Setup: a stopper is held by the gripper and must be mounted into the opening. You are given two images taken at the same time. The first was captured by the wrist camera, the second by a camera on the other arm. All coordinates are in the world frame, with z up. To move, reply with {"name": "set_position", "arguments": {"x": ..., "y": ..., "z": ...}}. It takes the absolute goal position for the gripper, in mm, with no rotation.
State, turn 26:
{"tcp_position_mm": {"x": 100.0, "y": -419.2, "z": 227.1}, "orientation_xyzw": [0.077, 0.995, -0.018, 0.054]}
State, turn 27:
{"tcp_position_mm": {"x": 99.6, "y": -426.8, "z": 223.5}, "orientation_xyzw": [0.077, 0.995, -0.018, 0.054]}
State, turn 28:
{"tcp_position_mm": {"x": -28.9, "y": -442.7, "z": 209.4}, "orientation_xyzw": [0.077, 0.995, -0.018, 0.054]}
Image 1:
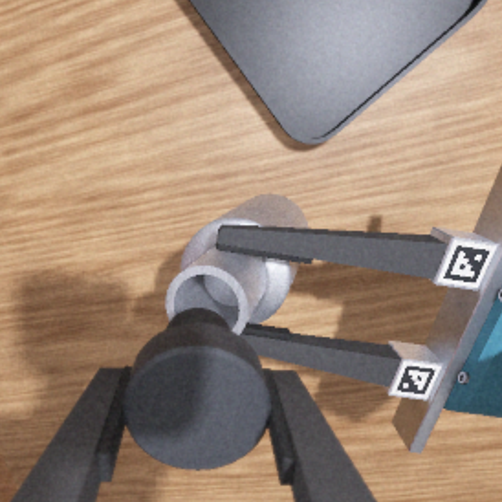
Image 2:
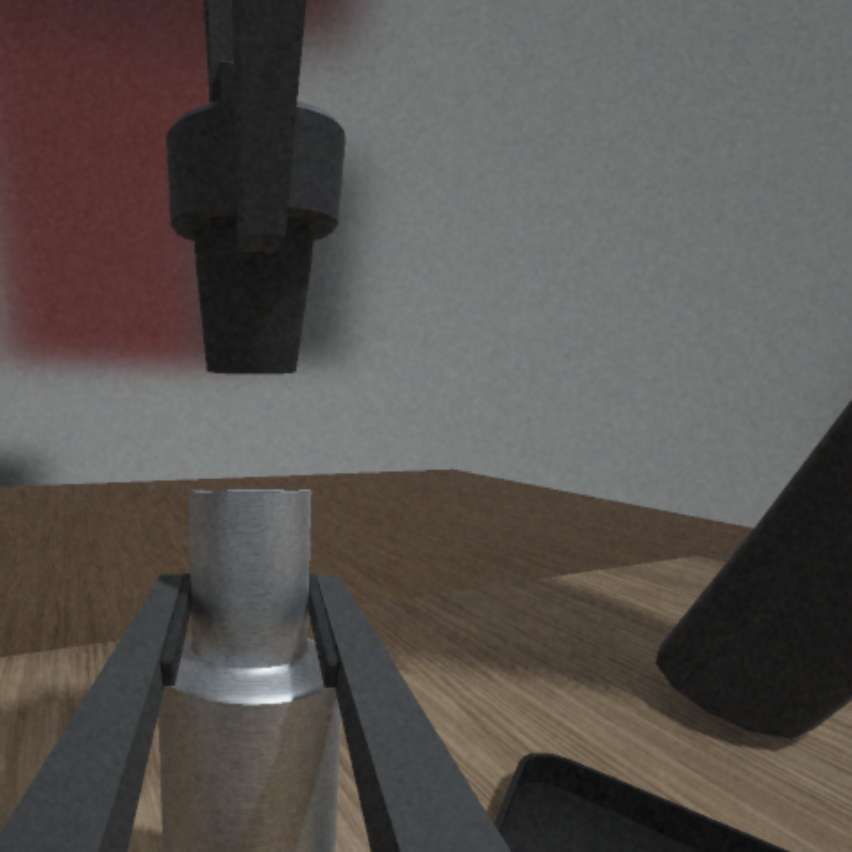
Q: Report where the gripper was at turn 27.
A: {"x": 99.6, "y": -426.8, "z": 223.5}
